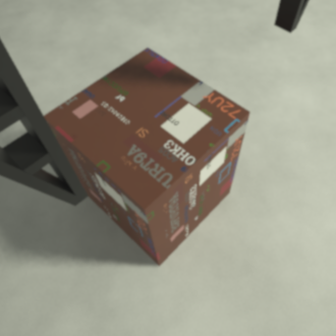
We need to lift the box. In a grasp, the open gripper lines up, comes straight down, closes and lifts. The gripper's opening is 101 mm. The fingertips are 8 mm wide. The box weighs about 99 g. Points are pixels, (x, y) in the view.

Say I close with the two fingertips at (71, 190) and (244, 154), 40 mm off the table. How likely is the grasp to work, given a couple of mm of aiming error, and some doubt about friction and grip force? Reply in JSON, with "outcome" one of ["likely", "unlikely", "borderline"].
{"outcome": "likely"}
